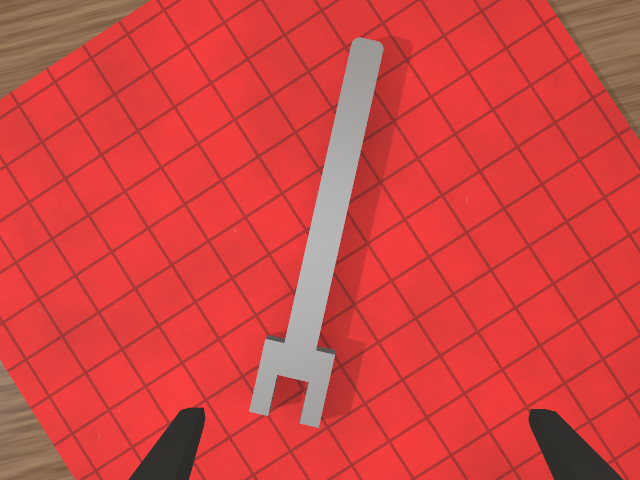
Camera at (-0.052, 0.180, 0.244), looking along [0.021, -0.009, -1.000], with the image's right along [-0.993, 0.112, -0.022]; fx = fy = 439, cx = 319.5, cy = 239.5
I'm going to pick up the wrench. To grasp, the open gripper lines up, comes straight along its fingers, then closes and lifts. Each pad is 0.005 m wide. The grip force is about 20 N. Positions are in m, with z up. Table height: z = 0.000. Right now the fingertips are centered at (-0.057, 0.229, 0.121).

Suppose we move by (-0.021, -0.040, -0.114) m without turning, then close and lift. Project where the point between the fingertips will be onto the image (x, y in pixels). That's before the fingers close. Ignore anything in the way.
(378, 253)

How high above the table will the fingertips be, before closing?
0.006 m

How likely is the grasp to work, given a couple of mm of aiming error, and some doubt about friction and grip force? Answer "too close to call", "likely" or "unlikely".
likely

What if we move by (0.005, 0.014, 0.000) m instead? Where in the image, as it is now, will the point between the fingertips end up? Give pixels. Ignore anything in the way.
(354, 464)

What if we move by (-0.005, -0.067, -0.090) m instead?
(345, 202)
